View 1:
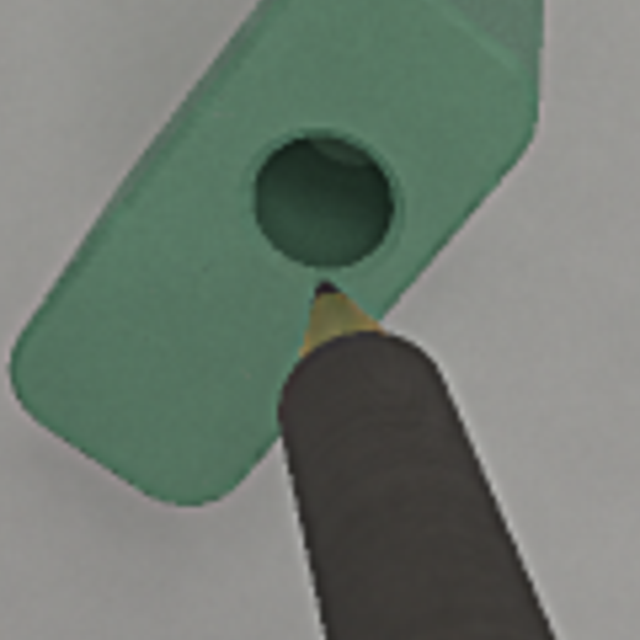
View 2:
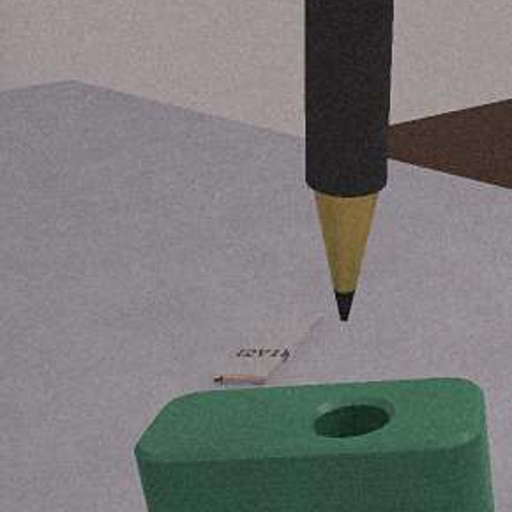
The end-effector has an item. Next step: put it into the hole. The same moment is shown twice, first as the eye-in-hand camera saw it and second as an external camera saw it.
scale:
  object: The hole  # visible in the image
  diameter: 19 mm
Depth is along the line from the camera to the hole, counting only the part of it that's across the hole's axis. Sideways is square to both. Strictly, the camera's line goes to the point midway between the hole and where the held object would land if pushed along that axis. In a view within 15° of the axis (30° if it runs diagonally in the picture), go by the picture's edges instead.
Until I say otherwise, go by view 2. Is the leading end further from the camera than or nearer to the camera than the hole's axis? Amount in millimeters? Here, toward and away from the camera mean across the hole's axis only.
nearer, 3.2 mm
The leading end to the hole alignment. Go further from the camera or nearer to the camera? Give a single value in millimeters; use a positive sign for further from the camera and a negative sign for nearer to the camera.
+3.2
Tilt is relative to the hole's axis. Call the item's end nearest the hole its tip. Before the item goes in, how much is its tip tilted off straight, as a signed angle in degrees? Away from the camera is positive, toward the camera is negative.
+11.6°
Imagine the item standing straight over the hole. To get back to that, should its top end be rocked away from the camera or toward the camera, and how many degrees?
Away from the camera, 11.6 degrees.
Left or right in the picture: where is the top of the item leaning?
Right
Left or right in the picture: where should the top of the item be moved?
Left
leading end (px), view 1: (324, 285)
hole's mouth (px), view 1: (321, 208)
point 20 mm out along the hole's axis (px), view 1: (301, 265)
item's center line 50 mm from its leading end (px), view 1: (384, 475)
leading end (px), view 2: (344, 319)
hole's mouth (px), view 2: (350, 415)
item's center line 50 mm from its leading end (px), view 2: (347, 115)
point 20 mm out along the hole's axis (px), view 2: (339, 340)
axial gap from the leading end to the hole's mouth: 26.4 mm
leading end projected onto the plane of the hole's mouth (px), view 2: (358, 420)
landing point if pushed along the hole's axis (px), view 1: (348, 207)
